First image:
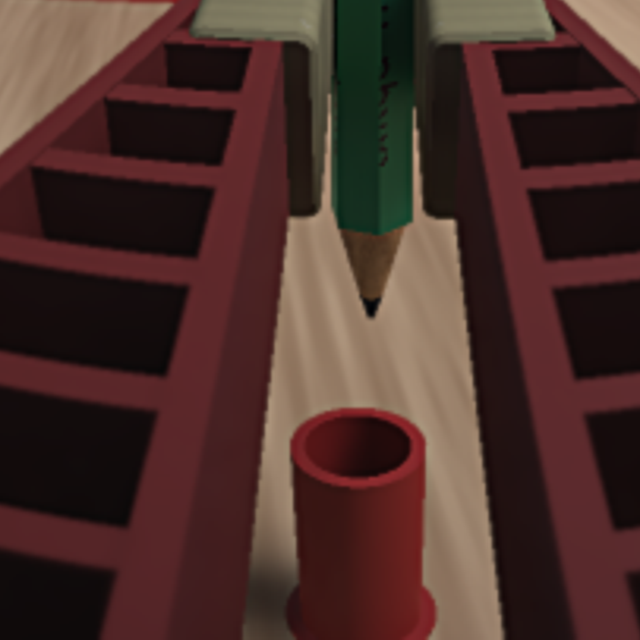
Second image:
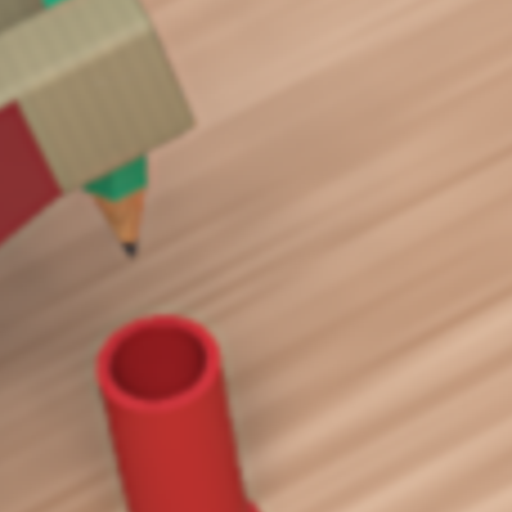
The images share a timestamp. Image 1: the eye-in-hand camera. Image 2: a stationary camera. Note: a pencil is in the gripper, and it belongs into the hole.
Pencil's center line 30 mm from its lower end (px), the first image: (372, 78)
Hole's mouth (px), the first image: (358, 445)
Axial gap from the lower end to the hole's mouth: 2.18 cm
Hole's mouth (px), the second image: (158, 362)
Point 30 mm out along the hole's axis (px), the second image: (124, 196)
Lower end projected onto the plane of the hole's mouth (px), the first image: (371, 450)
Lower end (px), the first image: (371, 316)
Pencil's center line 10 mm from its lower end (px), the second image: (120, 197)
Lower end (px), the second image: (131, 254)
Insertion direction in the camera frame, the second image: [0.11, 0.64, 0.76]

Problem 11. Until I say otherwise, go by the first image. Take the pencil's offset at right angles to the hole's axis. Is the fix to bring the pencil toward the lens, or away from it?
Away from the lens, 0.9 mm.

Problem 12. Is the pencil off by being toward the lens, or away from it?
Toward the lens, 0.9 mm.
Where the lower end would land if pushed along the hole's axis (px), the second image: (156, 373)
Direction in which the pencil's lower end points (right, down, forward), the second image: [0.10, 0.64, 0.76]
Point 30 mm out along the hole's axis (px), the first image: (356, 254)

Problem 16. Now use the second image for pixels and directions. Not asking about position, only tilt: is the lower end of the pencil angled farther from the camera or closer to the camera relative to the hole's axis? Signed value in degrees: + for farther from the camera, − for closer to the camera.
0.1
